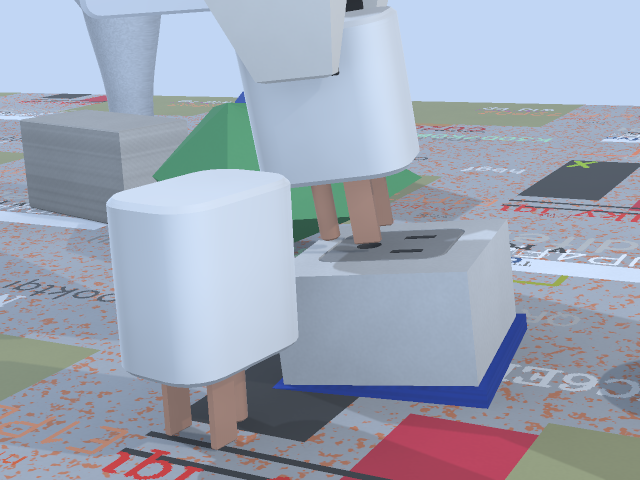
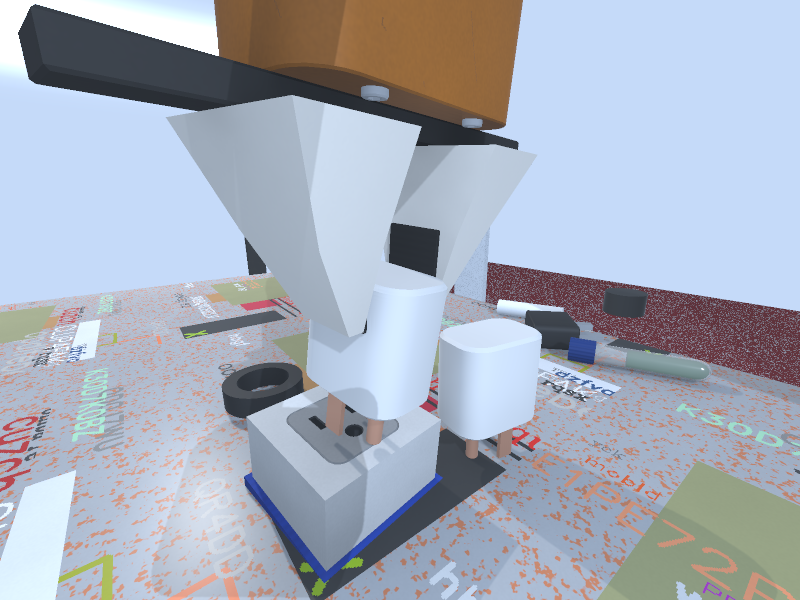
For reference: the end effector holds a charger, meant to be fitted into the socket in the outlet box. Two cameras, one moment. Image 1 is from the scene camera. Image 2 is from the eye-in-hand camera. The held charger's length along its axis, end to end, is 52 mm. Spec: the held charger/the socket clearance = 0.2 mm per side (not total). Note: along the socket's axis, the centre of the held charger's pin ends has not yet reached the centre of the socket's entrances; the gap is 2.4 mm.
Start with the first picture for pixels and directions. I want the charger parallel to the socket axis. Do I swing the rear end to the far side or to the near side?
Far side
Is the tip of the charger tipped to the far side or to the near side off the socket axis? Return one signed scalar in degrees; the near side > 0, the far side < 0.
-4
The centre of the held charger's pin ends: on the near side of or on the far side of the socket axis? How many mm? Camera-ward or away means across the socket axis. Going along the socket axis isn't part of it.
4 mm to the far side
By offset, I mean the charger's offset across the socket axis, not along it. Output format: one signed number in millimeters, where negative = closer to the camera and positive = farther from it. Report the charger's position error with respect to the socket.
4
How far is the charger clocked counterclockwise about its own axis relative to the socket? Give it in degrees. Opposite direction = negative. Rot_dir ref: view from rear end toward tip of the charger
+3
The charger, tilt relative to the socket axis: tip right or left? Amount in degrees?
3° right
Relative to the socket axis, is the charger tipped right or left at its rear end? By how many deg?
3° left
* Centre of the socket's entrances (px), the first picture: [392, 244]
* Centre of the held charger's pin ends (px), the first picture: [354, 236]
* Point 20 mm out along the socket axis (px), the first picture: [383, 161]
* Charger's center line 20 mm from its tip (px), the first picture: [339, 155]
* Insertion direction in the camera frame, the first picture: [0.13, 0.97, 0.22]
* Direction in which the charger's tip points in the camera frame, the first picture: [0.18, 0.94, 0.28]
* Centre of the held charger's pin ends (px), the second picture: [360, 430]
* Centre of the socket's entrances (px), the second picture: [343, 421]
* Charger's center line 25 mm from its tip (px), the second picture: [368, 359]
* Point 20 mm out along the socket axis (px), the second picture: [343, 368]
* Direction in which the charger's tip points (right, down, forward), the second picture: [-0.13, 0.95, 0.29]
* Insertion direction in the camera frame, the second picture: [-0.05, 0.95, 0.32]
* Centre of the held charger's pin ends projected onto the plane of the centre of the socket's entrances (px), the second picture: [360, 437]
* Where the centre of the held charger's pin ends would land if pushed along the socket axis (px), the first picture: [355, 245]
